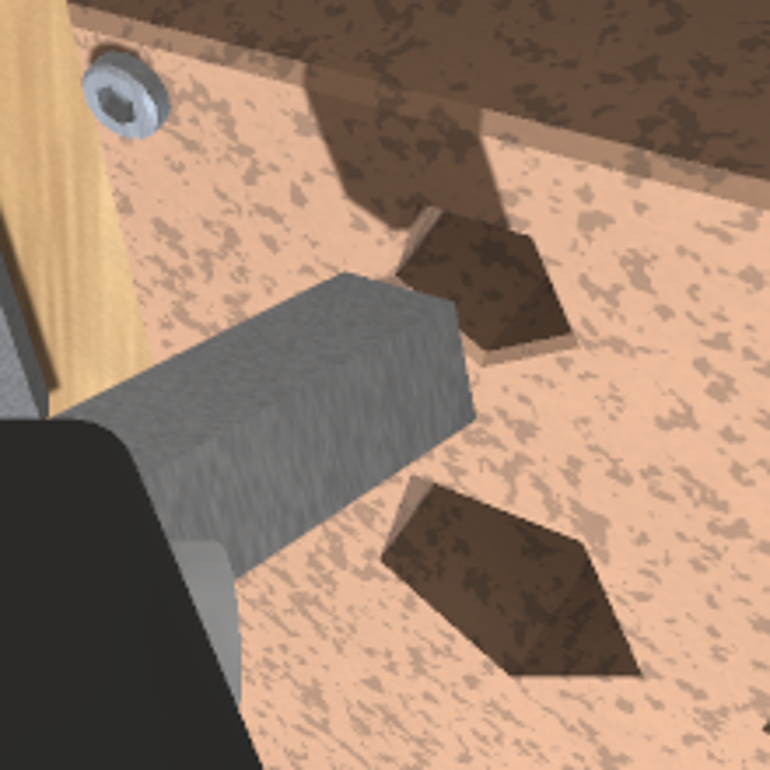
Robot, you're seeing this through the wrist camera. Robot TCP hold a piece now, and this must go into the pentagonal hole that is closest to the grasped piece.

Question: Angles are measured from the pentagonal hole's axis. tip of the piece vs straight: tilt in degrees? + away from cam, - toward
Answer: +22.4°

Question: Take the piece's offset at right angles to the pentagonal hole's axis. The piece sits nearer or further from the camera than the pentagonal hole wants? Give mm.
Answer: Nearer, 1.1 mm.

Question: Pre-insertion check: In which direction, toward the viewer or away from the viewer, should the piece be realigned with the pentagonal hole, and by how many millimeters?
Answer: Away from the viewer, 1.1 mm

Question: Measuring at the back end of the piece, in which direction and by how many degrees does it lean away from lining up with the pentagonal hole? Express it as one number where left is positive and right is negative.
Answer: +11.1°

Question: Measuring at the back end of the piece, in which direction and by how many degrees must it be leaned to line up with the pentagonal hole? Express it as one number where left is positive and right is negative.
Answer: -11.1°

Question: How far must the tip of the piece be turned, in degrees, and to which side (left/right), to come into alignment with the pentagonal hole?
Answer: 11.1 degrees, left

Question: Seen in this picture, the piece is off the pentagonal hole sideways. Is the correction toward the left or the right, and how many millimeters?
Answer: Toward the right, 1.1 mm

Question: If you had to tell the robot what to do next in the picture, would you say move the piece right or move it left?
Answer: I'd say move it right.

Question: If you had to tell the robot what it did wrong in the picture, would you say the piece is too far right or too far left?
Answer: I'd say it's too far left.
